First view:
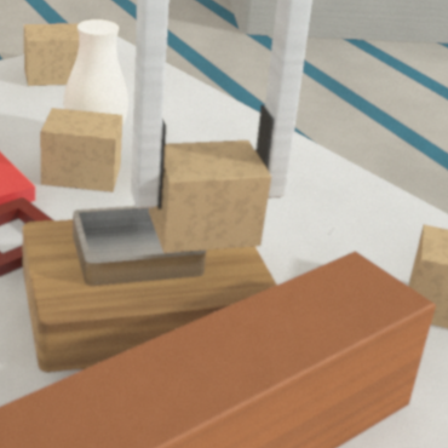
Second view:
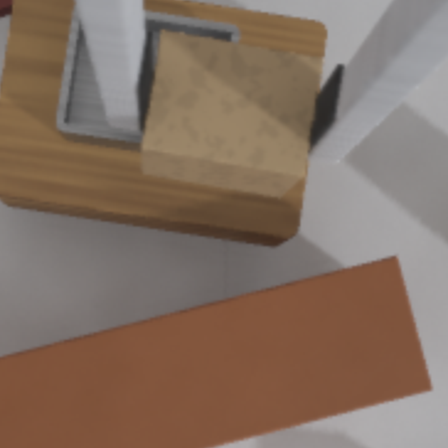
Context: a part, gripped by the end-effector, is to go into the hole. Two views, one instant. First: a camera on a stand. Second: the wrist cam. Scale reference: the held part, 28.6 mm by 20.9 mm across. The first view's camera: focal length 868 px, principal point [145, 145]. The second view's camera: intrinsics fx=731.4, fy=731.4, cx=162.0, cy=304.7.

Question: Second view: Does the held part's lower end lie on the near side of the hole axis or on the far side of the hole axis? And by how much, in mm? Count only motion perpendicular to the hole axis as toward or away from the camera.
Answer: near side, 12.1 mm

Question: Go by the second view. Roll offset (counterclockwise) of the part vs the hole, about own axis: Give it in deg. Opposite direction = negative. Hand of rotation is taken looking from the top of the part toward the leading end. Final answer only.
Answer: -1.1

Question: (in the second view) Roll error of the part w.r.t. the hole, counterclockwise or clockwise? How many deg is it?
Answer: clockwise, 1.1°

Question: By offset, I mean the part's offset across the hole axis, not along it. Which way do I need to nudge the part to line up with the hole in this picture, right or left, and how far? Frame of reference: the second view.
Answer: Left, 16.7 mm

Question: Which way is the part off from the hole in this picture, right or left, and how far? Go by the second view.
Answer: Right, 16.7 mm
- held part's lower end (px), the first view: [203, 229]
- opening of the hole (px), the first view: [138, 230]
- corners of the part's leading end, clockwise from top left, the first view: [148, 212], [239, 206], [260, 246], [163, 253]
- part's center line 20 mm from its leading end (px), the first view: [210, 170]
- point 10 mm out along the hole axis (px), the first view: [139, 203]
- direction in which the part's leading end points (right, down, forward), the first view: [-0.06, 0.87, 0.49]
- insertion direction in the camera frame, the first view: [-0.06, 0.88, 0.47]
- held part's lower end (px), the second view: [219, 136]
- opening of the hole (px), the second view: [148, 77]
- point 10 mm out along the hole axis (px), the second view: [148, 60]
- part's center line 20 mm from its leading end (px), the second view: [230, 108]
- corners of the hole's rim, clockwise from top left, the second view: [81, 8], [232, 32], [215, 146], [63, 123]
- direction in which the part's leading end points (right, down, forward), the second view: [-0.02, 0.01, 1.00]
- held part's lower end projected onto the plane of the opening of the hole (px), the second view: [216, 144]
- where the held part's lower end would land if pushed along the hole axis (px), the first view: [201, 249]

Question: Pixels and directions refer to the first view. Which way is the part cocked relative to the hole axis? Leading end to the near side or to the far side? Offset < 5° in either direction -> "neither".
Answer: neither
